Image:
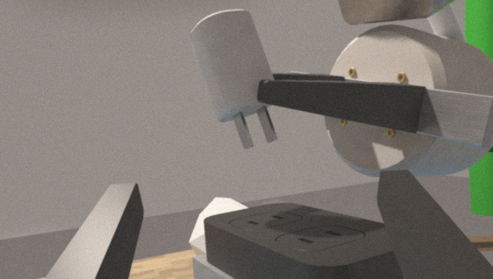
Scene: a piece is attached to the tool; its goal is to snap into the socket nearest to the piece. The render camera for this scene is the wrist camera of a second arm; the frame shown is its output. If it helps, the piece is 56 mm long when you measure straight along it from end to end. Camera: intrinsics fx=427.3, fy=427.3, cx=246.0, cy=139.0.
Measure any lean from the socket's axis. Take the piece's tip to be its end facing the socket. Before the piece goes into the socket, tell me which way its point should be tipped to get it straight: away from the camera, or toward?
Away
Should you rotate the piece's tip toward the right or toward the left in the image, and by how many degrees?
Toward the left, 15°
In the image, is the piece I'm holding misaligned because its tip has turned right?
Yes
